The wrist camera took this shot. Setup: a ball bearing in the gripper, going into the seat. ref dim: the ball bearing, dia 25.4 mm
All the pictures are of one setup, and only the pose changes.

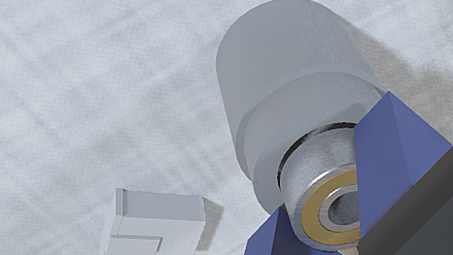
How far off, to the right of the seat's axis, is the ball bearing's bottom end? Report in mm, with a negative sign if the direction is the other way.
-0.1

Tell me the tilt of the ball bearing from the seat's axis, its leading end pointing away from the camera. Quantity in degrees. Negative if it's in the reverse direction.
0

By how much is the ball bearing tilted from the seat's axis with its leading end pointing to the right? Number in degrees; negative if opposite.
0

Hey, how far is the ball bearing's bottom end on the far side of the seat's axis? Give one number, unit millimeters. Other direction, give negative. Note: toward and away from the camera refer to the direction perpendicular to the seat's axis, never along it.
-0.2

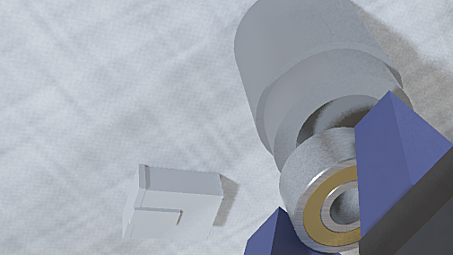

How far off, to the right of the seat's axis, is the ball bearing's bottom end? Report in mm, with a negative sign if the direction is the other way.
-6.8

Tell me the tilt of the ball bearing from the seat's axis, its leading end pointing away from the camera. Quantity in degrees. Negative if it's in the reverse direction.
+3

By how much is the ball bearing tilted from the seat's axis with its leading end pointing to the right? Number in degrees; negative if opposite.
-5

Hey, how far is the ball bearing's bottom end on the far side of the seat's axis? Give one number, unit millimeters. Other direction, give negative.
-2.6
